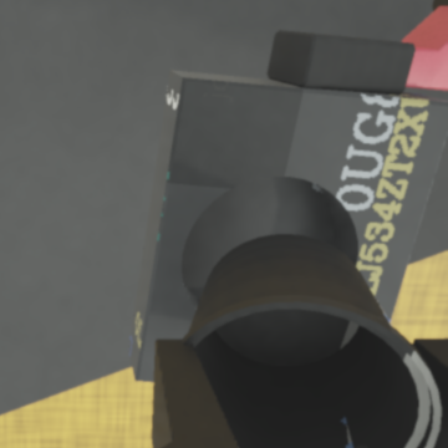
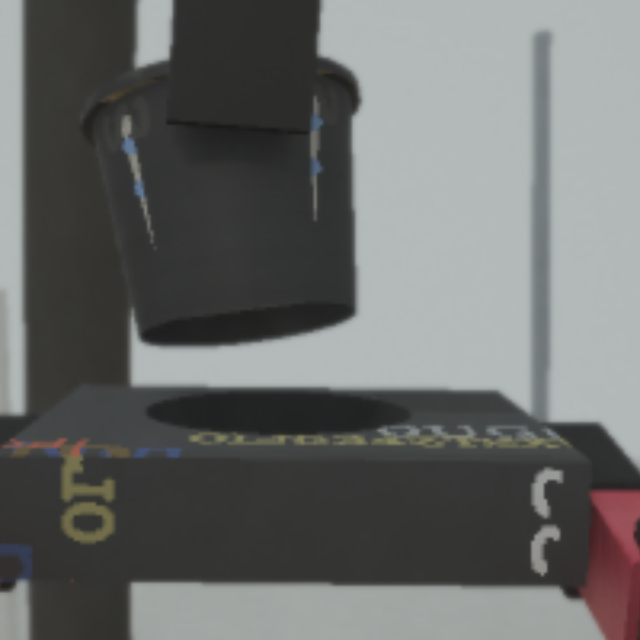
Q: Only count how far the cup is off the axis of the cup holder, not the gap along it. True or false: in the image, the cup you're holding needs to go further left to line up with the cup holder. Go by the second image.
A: False
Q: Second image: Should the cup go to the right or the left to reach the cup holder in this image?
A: The right
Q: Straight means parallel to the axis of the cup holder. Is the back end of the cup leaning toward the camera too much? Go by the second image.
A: No
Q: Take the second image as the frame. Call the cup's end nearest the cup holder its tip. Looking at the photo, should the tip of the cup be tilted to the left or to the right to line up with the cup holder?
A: To the left.
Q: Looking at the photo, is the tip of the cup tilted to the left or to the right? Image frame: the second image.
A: To the right.
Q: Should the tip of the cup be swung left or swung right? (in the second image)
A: It should be swung left.
